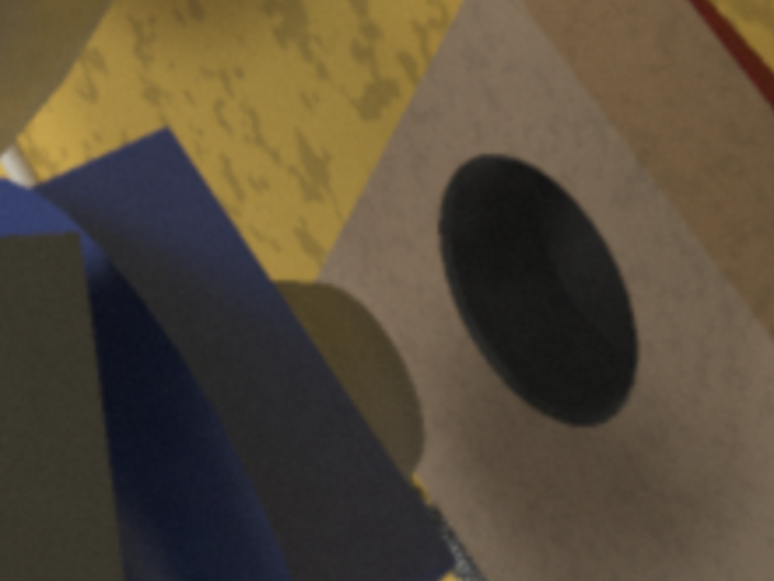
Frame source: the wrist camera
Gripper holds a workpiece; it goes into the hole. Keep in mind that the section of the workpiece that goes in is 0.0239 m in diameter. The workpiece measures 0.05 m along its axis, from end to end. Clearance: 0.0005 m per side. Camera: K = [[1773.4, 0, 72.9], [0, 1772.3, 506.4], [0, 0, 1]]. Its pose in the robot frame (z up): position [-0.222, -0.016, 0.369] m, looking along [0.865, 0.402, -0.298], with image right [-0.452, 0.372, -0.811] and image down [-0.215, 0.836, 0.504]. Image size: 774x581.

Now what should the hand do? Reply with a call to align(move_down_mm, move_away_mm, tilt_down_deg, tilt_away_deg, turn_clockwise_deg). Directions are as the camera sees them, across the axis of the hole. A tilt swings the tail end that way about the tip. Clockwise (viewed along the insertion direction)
align(0.2, -0.1, 0, 0, 0)
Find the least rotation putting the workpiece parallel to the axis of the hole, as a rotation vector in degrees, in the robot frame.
[0, 0, 0]
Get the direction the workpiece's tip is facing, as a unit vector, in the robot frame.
[-0.05, 0.06, -1.00]
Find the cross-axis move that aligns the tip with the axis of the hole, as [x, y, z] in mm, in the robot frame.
[-0.2, 0.1, 0.0]
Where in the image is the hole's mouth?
(532, 293)
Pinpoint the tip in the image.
(357, 381)
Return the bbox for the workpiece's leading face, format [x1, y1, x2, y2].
[294, 283, 424, 477]
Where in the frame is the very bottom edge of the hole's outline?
(596, 416)
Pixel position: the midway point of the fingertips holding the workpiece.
(11, 526)
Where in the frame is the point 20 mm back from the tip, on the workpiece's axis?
(162, 481)
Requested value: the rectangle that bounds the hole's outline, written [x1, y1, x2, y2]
[444, 161, 632, 419]
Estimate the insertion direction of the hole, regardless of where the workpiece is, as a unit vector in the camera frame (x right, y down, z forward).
[0.86, -0.44, 0.28]
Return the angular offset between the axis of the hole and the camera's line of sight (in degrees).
57.9 degrees
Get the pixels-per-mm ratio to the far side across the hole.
6.2
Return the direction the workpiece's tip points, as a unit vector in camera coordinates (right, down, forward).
[0.85, -0.44, 0.28]
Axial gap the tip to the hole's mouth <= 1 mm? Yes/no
no
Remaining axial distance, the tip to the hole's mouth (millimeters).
19.2 mm
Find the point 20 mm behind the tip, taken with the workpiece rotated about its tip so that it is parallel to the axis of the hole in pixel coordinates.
(162, 481)
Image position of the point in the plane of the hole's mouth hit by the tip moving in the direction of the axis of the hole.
(531, 292)
